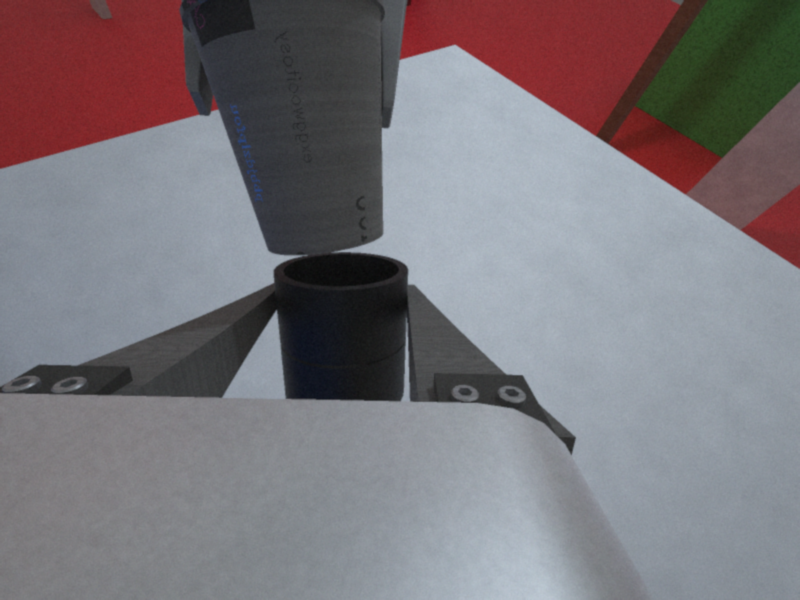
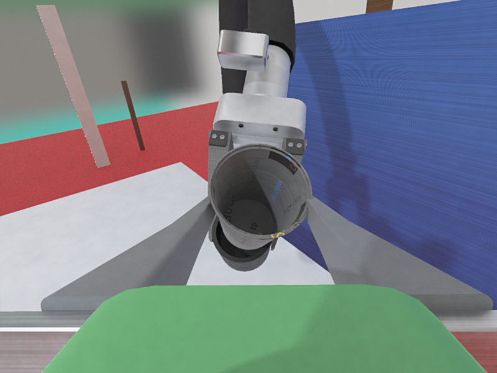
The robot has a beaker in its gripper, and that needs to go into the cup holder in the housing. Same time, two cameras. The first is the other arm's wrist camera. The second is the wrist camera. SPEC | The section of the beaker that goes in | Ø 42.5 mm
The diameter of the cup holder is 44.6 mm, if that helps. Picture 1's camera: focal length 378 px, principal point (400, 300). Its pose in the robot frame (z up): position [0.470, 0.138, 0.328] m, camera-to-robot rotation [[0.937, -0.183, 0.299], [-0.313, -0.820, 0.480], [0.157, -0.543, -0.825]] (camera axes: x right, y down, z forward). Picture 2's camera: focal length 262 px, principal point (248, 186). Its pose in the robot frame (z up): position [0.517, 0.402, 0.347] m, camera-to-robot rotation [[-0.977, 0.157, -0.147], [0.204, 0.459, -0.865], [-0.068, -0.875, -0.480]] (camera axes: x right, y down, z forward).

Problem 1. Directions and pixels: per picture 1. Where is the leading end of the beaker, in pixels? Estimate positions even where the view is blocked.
(326, 239)

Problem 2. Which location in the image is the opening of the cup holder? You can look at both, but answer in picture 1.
(342, 268)

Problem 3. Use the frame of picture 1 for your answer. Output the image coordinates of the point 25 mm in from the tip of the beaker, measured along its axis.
(314, 168)

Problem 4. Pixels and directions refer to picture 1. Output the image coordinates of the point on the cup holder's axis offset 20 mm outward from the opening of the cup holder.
(340, 216)

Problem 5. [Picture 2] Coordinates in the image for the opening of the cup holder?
(242, 231)

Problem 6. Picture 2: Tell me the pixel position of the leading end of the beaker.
(248, 223)

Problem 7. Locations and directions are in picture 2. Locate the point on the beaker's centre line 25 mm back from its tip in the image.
(252, 212)

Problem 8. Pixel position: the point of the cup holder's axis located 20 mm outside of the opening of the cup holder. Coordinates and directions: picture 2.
(241, 224)

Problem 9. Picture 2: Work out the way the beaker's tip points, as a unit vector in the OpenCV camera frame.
[-0.10, 0.42, 0.90]

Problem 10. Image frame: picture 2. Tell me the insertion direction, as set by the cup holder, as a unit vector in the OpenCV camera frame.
[0.02, 0.42, 0.91]

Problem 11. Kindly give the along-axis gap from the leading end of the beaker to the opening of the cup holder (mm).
12.1

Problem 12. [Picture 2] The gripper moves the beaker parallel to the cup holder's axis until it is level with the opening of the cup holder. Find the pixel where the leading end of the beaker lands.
(248, 227)

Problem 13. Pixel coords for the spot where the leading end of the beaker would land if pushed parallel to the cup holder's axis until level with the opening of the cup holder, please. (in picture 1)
(328, 270)

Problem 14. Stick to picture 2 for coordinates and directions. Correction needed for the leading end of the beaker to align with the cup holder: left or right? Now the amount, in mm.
5.8 mm left

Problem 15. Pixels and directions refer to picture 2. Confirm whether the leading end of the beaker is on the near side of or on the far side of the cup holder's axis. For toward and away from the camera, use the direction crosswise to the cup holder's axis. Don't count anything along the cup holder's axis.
far side

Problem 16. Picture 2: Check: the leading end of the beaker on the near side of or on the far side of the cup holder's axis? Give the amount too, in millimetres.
2.5 mm to the far side

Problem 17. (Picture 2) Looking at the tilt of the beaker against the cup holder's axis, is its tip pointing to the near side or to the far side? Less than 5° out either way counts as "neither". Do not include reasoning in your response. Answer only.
neither

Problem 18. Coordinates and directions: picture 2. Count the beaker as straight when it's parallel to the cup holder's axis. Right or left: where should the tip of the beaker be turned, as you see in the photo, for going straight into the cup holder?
right

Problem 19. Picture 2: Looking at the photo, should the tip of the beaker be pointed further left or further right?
It should be pointed further right.

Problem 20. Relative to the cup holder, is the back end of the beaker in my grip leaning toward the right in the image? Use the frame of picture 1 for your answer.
No
